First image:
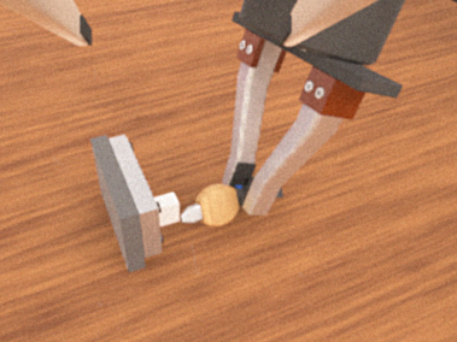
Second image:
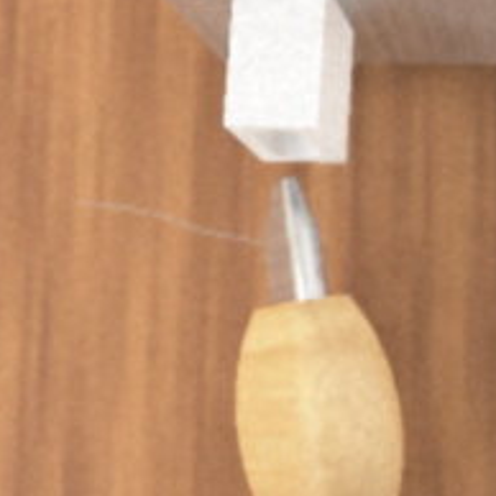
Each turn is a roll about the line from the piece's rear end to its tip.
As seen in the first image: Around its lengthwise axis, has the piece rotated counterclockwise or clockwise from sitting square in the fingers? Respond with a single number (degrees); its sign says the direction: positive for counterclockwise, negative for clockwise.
22
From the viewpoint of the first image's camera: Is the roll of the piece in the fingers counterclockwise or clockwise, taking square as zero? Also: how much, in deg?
counterclockwise, 22°
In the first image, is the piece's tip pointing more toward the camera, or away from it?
toward
